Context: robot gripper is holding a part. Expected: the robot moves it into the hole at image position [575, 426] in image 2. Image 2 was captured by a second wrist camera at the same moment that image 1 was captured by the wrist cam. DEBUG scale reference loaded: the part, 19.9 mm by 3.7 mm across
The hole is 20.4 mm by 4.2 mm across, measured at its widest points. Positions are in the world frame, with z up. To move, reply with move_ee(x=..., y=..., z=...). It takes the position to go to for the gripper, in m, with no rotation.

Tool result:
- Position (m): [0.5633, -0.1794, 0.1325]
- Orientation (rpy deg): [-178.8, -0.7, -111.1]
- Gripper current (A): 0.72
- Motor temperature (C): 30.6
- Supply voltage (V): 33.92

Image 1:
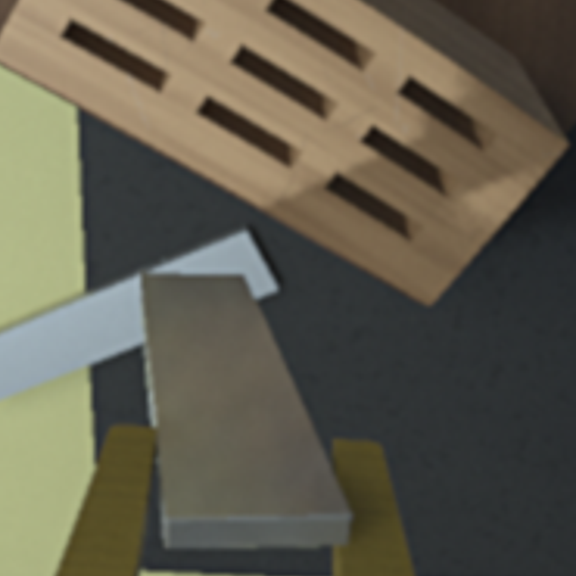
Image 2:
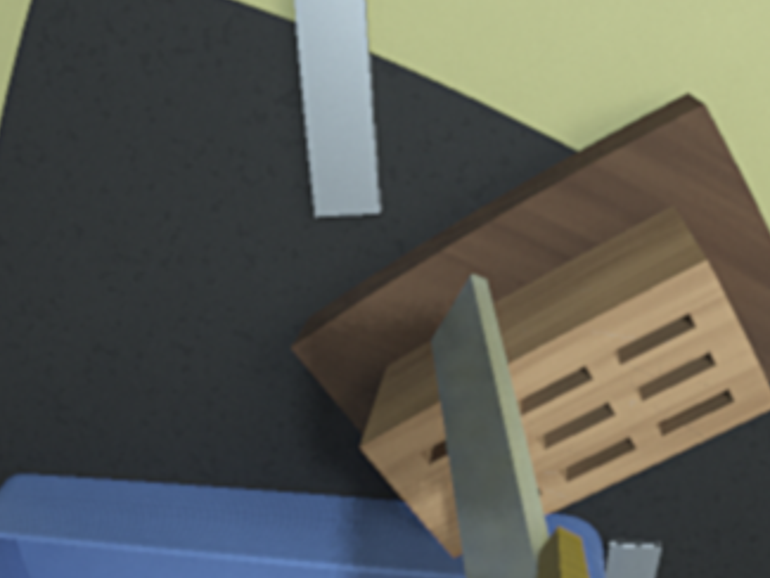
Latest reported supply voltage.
33.92 V

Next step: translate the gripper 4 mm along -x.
move_ee(x=0.5593, y=-0.1794, z=0.1325)
